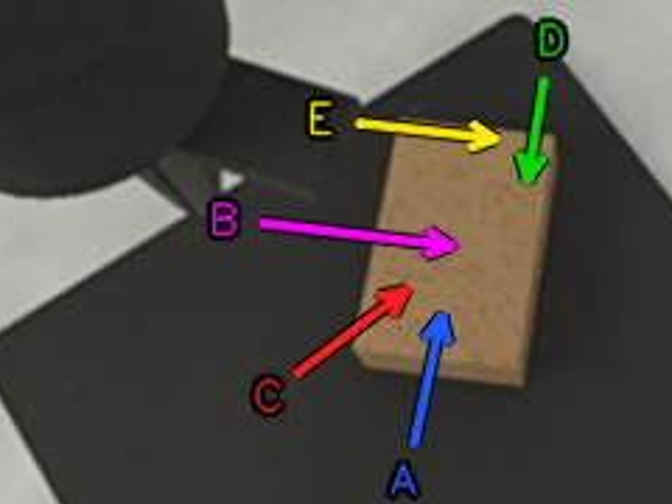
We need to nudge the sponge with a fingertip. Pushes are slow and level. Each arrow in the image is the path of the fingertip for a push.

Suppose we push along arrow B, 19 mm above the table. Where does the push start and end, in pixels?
From [262, 223] to [450, 245]

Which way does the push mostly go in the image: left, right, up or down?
right

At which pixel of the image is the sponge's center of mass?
[460, 251]

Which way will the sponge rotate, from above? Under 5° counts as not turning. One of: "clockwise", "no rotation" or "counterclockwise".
no rotation
